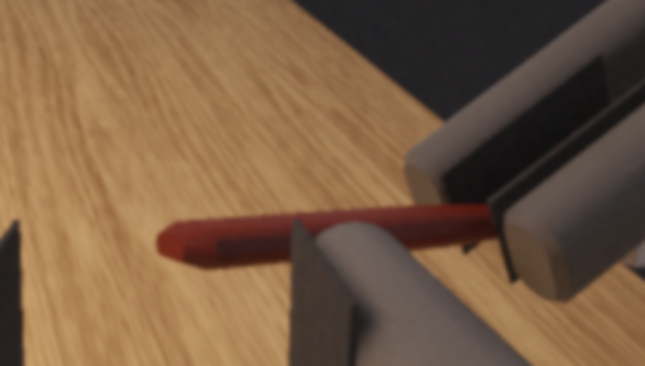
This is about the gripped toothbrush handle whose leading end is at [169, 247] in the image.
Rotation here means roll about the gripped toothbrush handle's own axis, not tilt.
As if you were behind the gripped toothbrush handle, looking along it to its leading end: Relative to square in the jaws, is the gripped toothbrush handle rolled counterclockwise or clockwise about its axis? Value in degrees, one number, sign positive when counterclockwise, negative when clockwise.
-15
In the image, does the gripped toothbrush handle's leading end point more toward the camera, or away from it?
Toward
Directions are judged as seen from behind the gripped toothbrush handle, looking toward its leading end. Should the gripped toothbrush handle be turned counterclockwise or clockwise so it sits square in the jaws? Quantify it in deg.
15 degrees counterclockwise
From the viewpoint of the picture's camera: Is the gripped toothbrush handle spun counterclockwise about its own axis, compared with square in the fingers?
Yes
